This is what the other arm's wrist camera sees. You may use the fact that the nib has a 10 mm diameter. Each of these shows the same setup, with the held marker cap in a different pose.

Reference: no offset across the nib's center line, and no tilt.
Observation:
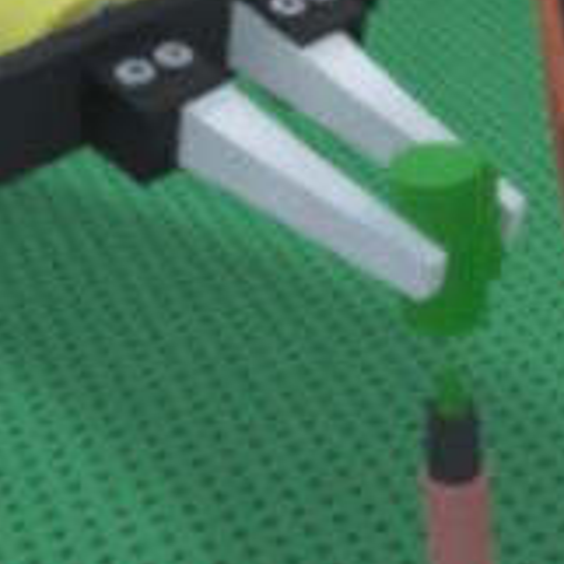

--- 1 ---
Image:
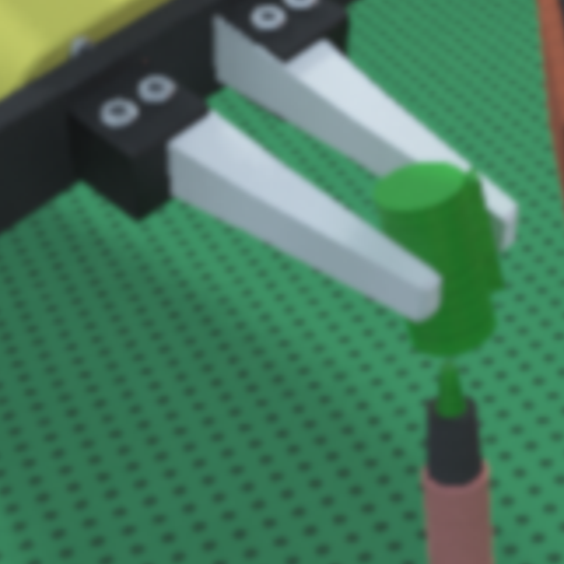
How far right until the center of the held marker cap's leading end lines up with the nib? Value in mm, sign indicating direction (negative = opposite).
-1
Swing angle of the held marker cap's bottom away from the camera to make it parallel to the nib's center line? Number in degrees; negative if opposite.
-0.1
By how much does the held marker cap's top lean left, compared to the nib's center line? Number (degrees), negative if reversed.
8.2
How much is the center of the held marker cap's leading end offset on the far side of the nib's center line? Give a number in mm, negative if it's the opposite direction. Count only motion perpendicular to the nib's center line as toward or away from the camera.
-1
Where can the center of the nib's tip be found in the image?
(448, 366)
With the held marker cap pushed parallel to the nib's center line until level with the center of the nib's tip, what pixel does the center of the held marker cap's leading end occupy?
(456, 368)

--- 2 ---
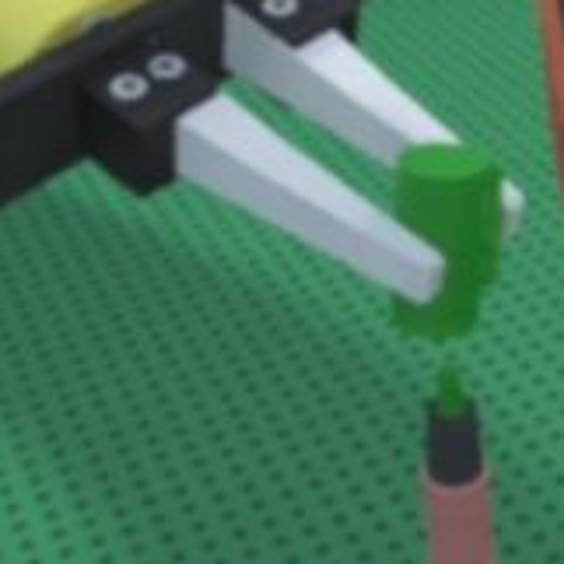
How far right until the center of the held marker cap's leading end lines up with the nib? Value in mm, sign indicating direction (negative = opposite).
2
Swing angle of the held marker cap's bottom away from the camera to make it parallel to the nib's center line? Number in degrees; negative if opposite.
5.2
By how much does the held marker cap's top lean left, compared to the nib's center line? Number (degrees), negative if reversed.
-5.7
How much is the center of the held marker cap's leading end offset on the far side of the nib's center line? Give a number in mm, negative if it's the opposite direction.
0
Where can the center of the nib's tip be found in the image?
(448, 366)
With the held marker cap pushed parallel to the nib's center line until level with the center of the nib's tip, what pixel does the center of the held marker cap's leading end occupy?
(438, 366)

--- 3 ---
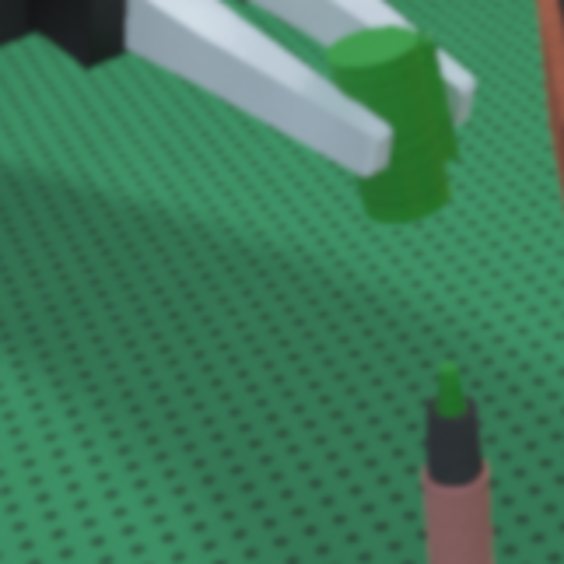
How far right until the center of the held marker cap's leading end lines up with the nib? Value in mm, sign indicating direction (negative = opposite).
5
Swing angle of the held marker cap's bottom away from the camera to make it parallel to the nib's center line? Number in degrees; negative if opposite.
1.2
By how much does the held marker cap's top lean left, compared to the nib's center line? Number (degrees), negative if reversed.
7.7
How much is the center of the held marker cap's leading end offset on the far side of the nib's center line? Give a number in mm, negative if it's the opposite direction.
6
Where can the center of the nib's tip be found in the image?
(448, 366)
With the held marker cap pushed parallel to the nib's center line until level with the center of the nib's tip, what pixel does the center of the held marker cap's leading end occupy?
(418, 347)

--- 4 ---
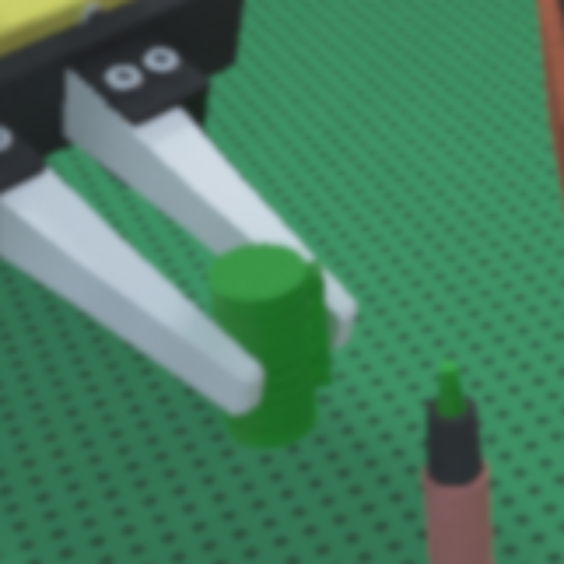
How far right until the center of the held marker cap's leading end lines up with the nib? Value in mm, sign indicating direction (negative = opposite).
29
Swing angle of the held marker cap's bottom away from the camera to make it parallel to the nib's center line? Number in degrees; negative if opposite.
-3.0
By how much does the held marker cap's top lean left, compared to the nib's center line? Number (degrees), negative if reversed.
-1.5
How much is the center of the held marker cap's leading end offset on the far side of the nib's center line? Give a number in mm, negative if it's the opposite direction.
-13
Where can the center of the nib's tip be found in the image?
(448, 366)
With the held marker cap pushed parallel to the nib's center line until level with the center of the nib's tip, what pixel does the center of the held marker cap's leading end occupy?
(273, 435)

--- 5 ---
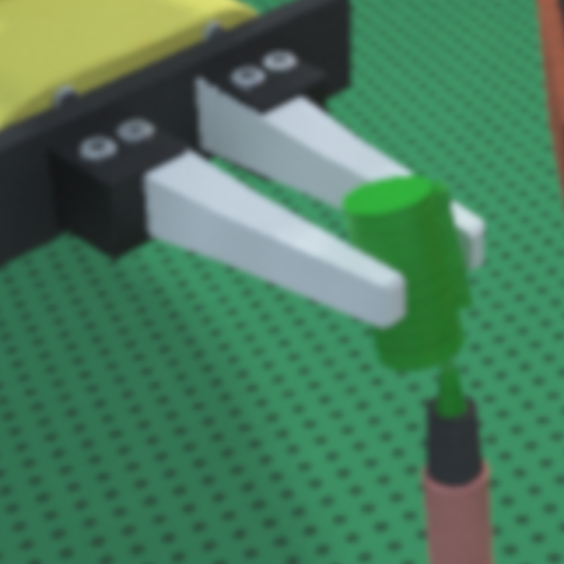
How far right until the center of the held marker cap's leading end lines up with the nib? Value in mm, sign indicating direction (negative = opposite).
4
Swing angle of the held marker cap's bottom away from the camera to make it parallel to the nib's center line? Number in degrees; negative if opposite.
7.7
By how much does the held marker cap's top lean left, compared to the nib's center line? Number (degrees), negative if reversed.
7.7
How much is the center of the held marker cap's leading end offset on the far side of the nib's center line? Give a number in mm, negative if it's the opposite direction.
-1
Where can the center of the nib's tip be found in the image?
(448, 366)
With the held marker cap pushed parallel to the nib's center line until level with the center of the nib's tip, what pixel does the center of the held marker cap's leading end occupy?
(423, 372)

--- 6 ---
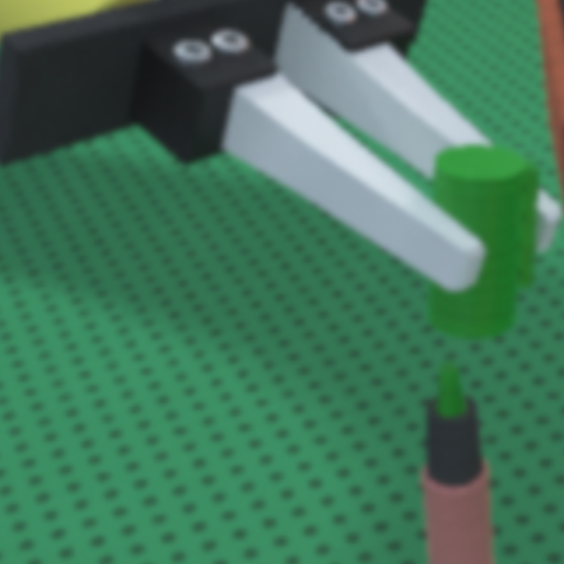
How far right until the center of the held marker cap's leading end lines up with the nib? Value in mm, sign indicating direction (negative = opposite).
-4
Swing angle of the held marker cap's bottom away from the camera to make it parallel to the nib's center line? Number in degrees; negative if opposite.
6.0
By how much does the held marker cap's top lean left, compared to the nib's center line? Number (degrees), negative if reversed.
-5.7
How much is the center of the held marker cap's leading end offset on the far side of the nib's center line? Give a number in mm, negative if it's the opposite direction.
2
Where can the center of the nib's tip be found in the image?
(448, 366)
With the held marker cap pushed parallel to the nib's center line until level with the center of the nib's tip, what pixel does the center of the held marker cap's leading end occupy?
(473, 359)

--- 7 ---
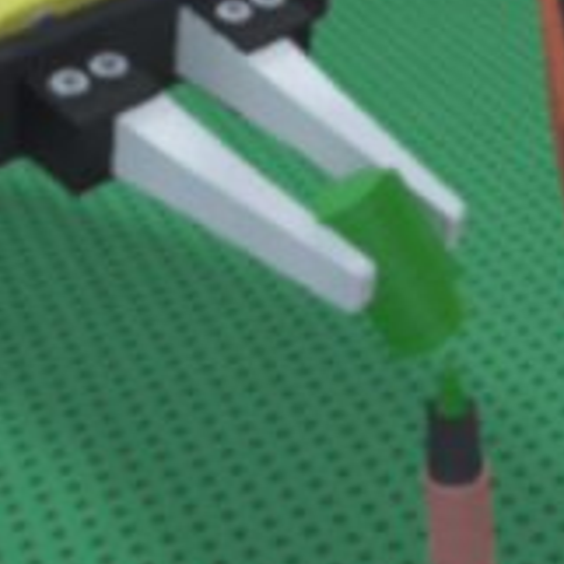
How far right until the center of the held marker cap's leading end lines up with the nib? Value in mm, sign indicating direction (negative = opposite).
3
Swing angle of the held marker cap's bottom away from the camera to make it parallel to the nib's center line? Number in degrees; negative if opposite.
8.4
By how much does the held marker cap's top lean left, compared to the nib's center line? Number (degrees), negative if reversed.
26.3
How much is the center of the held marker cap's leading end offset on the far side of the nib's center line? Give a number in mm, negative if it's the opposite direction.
-1
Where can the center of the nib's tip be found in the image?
(448, 366)
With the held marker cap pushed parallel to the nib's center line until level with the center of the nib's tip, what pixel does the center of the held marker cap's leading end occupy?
(432, 370)
